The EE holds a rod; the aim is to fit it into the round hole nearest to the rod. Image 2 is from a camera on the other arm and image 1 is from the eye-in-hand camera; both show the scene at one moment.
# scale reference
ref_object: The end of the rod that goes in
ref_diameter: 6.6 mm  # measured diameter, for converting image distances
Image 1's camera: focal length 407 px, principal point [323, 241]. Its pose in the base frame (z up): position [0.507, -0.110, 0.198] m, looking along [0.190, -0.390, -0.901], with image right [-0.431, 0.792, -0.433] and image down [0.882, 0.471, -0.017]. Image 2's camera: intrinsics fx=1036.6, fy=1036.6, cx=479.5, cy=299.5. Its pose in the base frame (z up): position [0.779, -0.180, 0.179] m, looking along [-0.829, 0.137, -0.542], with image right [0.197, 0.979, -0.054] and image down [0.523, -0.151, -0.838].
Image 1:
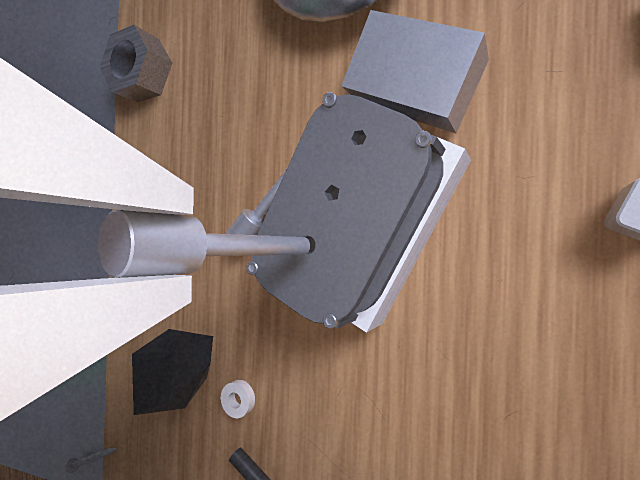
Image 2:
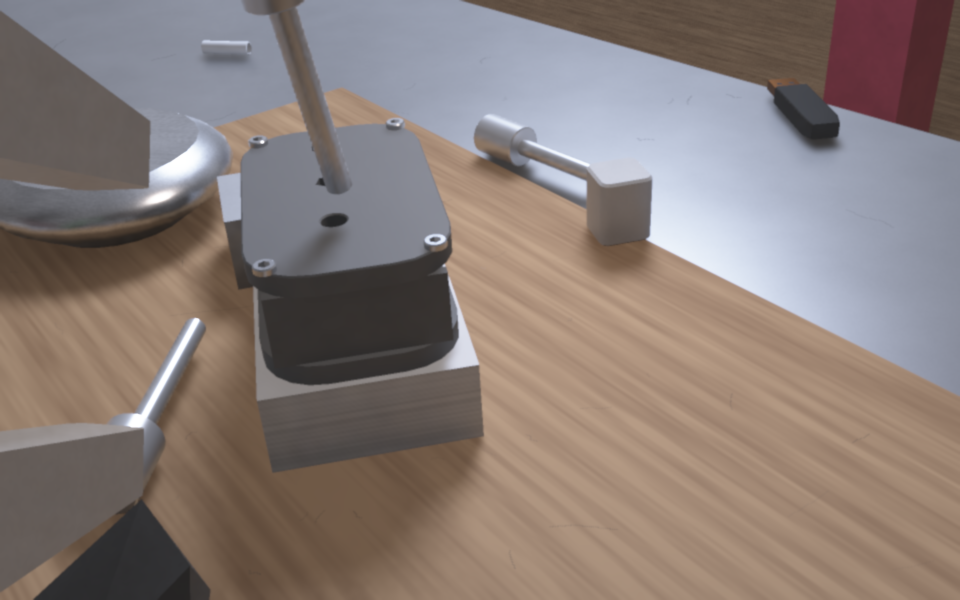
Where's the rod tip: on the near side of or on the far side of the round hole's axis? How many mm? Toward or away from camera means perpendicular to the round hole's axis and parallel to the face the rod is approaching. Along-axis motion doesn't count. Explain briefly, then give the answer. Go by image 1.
Image 1: leading end at [304, 245], round hole at [307, 245]
Image 2: leading end at [340, 188], round hole at [333, 220]
Let g be the gap along the axis, d the offset away from image 1's camera, and s the offset downward in image 1
s ≈ 0.2 mm
In image 1 it looks 1.1 mm out along the axis: 0.47 g + 0.88 d = 1.1
In image 2 it looks 7.6 mm out along the axis: 0.89 g - 0.22 d - 0.41 s = 7.6
Solving: g = 7.9 mm, d = -3.0 mm
So: Near side, 3.0 mm

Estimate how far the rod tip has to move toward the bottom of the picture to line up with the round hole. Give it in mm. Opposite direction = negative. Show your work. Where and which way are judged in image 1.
Leading end at [304, 245], round hole at [307, 245]
Gap along the axis ≈ 8.0 mm
Pushed straight in, it lands at [313, 246]
Its miss has a component of 0.6 px toward the bottom of the picture
Scale that way ≈ 2.54 px/mm
Offset = 0.6 / 2.54 = 0.2 mm
So: -0.2

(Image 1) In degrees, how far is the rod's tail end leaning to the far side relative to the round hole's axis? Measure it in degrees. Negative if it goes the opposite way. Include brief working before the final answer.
If it were straight, the rod would be seen about 28° from end-on
It's seen about 38° from end-on
Its tail end leans 38 - 28 = 10° to the far side, so its leading end points to the near side
So: 10
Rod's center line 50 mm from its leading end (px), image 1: [191, 244]
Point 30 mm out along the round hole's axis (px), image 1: [264, 244]
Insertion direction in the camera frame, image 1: [0.43, 0.02, 0.90]
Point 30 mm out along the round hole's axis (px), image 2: [317, 109]
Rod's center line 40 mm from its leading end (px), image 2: [292, 43]
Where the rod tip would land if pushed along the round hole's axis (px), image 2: [344, 216]

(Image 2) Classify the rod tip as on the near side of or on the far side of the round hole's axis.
Far side
